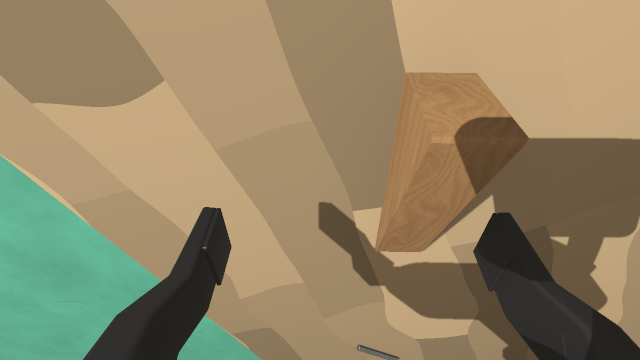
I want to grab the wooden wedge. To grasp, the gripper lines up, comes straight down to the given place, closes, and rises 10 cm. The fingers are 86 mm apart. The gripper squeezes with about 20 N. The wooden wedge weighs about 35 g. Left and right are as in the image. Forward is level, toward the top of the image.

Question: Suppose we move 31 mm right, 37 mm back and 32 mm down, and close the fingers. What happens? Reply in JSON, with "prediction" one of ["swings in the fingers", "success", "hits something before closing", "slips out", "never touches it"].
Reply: {"prediction": "success"}

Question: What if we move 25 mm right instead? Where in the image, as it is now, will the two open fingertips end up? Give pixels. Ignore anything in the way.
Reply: (299, 229) and (555, 234)

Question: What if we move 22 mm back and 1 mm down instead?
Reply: (237, 263) and (462, 268)

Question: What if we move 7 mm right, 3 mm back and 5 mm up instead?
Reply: (245, 245) and (504, 250)

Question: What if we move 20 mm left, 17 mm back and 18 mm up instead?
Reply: (163, 301) and (422, 307)

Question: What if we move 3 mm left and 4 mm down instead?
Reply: (220, 219) and (468, 224)

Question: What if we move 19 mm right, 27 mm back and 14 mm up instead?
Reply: (284, 306) and (524, 312)

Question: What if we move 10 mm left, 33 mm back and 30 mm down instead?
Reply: (233, 223) and (415, 226)

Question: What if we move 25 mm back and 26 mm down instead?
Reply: (250, 219) and (443, 223)
